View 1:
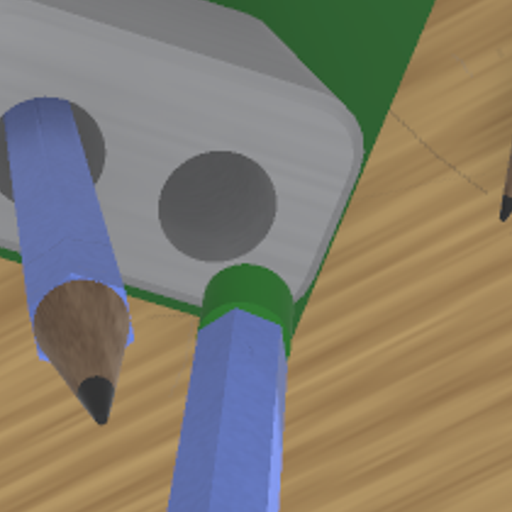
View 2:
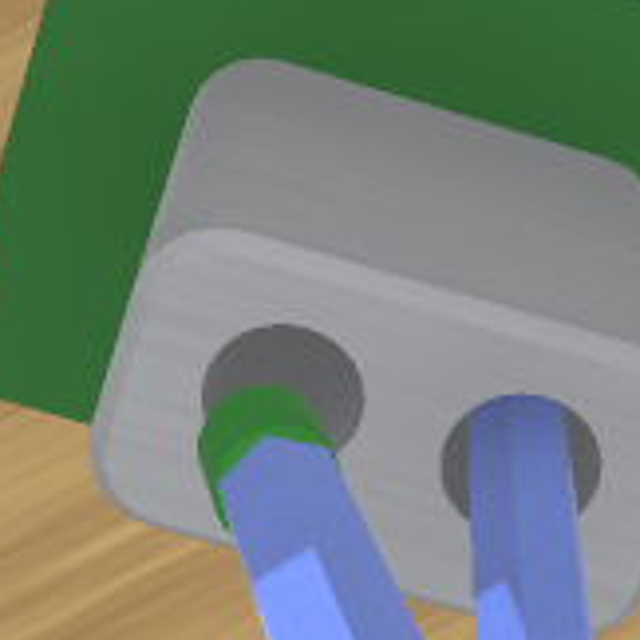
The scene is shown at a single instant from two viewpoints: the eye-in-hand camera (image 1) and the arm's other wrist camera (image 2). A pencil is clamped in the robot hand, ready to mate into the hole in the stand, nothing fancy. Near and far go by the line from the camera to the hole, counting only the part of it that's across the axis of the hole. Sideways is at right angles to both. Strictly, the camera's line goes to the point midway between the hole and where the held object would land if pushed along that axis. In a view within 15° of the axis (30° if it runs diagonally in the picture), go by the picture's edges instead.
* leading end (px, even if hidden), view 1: (248, 298)
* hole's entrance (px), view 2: (283, 398)
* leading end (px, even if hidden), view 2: (256, 437)
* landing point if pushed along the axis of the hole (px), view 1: (222, 246)
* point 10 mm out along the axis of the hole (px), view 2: (273, 466)
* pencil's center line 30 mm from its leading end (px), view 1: (226, 485)

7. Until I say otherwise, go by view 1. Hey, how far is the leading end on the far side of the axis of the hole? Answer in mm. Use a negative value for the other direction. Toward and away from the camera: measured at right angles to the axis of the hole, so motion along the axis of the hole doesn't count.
4.3

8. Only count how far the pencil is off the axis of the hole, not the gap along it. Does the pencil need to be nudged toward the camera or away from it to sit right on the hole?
Toward it
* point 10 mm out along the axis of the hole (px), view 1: (235, 241)

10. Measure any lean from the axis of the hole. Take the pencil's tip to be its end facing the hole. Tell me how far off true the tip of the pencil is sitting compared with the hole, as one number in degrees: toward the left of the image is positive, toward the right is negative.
-16°

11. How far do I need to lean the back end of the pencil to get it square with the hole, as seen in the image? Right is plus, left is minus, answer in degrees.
16°
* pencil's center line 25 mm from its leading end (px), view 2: (327, 606)
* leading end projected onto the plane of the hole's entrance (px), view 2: (271, 346)
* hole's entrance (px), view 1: (217, 207)
